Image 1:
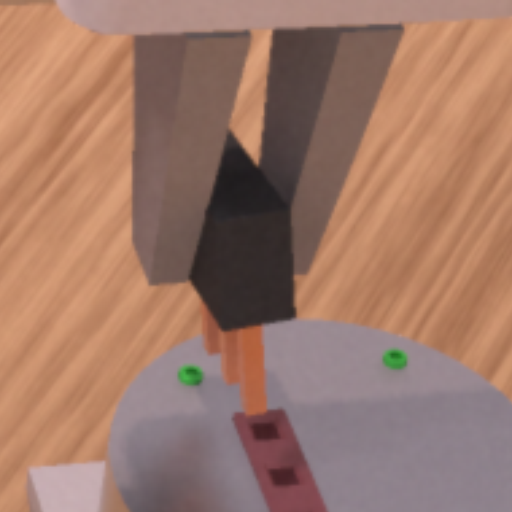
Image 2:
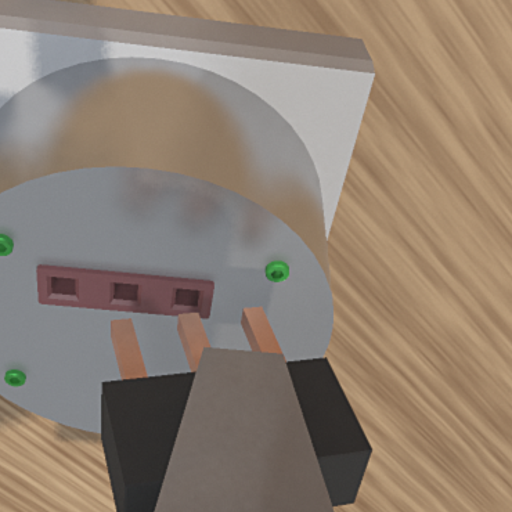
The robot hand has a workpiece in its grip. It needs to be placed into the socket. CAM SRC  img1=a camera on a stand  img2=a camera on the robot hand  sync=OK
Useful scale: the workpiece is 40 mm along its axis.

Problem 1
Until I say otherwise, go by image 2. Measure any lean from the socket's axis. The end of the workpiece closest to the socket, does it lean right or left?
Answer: It leans left.
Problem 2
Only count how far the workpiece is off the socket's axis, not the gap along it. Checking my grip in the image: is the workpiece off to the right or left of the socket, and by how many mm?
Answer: Right, 11.8 mm
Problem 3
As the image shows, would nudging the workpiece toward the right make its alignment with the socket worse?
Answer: Yes
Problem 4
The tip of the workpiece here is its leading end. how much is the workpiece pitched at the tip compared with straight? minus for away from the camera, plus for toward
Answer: -7°
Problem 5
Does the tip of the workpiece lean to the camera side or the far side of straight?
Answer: It leans to the far side, by 7°.
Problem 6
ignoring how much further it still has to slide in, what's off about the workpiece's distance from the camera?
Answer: it's too close
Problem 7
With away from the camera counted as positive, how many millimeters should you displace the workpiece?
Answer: 7.6 mm
